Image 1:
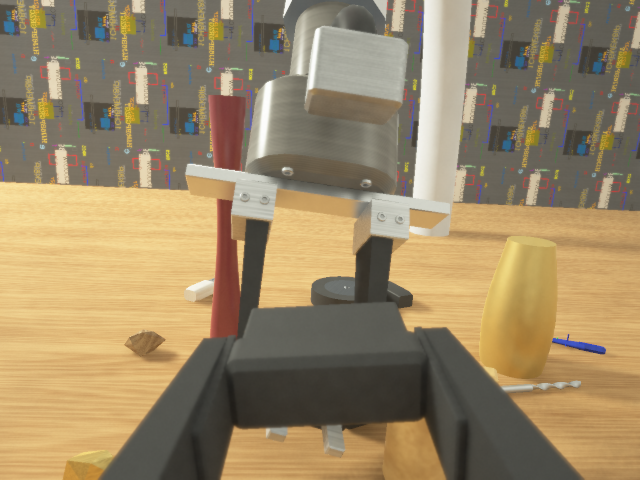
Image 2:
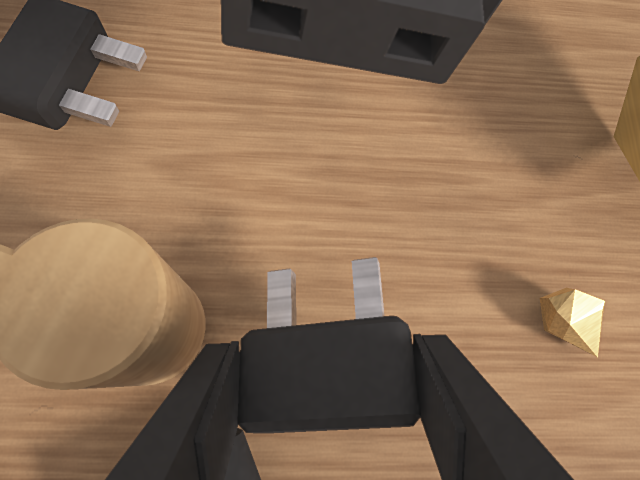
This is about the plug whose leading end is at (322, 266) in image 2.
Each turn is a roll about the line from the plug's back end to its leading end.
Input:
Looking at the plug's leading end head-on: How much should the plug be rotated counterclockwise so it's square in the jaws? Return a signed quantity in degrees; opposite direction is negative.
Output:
14

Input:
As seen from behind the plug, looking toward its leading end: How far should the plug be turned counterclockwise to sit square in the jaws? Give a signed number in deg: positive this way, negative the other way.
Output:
-14

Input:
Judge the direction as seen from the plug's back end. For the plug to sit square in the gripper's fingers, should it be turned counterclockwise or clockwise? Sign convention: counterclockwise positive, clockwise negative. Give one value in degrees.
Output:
-14

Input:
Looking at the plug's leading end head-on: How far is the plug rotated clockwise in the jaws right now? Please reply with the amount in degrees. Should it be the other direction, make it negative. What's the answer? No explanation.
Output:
14

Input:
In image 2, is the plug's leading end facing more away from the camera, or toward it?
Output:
Away
